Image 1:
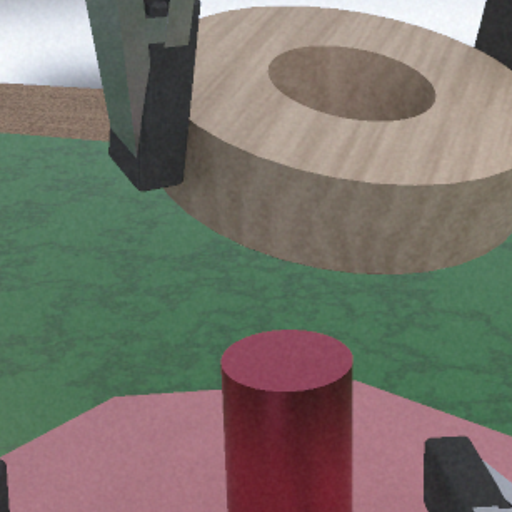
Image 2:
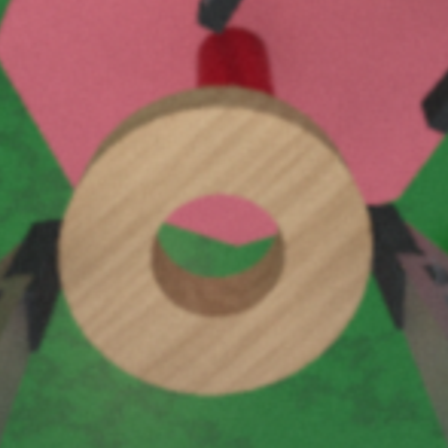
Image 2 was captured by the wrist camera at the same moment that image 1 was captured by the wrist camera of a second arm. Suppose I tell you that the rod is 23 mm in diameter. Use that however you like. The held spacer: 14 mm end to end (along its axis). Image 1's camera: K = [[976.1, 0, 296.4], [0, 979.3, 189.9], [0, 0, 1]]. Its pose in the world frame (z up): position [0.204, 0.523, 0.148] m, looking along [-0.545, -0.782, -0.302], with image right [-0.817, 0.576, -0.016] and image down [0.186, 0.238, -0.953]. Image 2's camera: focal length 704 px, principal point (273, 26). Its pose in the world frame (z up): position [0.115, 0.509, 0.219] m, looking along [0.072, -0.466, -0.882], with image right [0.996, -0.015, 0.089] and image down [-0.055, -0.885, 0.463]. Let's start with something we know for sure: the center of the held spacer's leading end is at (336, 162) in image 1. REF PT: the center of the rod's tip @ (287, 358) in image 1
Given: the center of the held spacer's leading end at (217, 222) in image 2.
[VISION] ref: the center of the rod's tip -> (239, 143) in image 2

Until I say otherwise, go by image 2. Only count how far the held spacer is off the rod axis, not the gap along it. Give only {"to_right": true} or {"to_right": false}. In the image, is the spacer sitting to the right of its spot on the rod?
{"to_right": false}
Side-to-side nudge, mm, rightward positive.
6 mm
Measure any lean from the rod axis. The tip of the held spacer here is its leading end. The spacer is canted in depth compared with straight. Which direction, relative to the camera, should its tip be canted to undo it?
Toward the camera
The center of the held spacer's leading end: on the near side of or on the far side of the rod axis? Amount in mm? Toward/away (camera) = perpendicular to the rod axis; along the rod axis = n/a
Near side, 7 mm
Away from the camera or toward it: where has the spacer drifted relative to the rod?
Toward it
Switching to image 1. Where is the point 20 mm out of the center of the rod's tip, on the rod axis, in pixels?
(284, 251)
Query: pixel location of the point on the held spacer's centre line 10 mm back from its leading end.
(347, 107)
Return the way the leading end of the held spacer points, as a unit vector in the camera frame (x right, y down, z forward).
[-0.14, 0.85, 0.51]
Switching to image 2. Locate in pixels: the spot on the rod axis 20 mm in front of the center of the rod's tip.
(242, 194)
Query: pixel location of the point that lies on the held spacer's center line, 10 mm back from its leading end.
(218, 245)
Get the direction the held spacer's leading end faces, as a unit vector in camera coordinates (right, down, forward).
[-0.09, -0.19, 0.98]
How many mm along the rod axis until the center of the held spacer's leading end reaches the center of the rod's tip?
36 mm
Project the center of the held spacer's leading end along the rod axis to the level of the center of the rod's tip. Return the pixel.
(214, 123)
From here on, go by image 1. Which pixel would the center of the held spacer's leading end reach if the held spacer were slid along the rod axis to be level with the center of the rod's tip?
(337, 363)
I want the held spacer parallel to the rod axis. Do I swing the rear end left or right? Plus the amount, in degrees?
Left, 9°
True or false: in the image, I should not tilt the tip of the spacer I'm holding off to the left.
True
